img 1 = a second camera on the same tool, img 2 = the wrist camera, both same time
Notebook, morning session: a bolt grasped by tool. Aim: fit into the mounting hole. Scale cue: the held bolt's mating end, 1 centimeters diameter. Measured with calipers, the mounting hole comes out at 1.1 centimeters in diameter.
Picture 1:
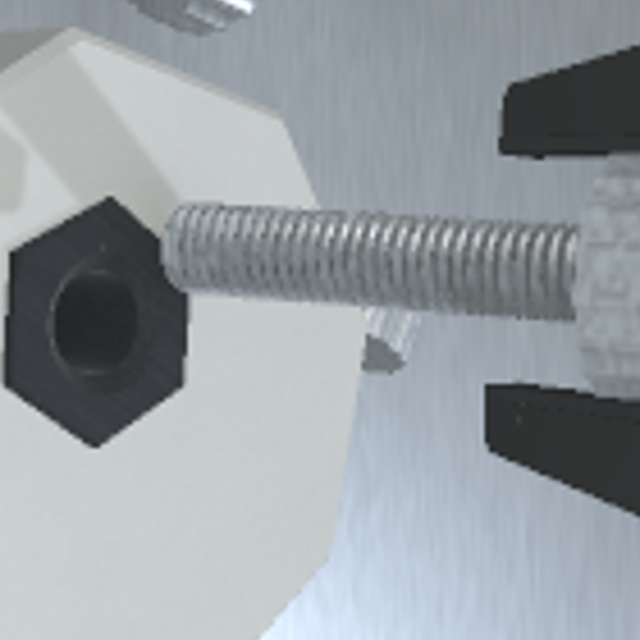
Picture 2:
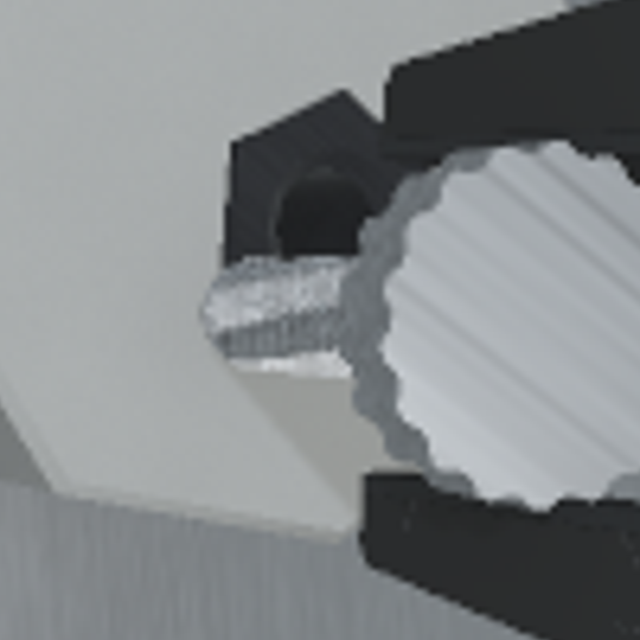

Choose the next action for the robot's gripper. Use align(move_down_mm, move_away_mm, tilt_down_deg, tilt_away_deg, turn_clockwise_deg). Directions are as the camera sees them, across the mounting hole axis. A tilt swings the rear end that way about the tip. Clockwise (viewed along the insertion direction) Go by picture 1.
align(8.6, -9.1, 0, -12, 0)
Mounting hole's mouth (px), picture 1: [108, 323]
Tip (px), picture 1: [187, 248]
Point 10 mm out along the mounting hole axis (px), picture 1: [174, 330]
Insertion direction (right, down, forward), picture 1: [-0.83, -0.08, 0.55]
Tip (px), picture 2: [252, 313]
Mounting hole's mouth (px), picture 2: [337, 229]
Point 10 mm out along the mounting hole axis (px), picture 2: [399, 229]
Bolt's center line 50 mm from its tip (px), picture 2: [501, 324]
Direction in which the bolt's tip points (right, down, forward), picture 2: [-0.43, -0.07, 0.90]
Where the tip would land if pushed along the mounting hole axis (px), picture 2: [246, 313]
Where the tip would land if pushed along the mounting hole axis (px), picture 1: [180, 247]
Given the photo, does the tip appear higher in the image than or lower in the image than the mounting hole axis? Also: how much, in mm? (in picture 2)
Lower, 8 mm
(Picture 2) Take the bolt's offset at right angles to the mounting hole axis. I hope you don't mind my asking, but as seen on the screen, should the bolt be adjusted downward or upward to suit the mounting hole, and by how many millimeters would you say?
Upward, 8 mm
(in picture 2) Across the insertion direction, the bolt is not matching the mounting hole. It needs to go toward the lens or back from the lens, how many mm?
Back from the lens, 10 mm.
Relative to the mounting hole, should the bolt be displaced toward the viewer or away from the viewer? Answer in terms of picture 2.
Away from the viewer
